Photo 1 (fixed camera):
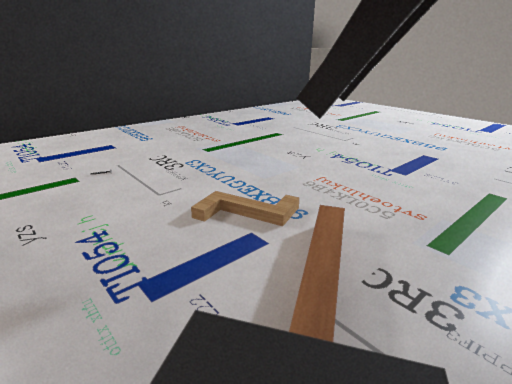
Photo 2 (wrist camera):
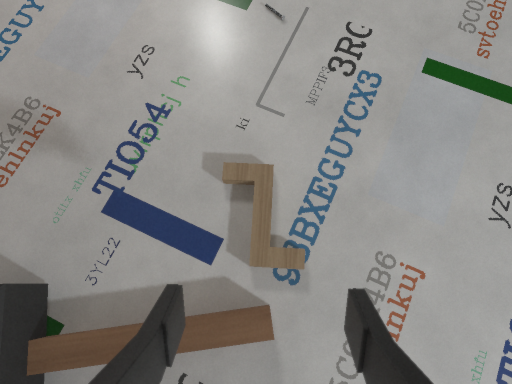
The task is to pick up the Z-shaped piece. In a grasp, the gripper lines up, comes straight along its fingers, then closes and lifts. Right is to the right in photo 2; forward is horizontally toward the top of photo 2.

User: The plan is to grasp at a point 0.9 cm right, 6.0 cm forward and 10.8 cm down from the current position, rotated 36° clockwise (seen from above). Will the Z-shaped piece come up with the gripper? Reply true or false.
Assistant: false
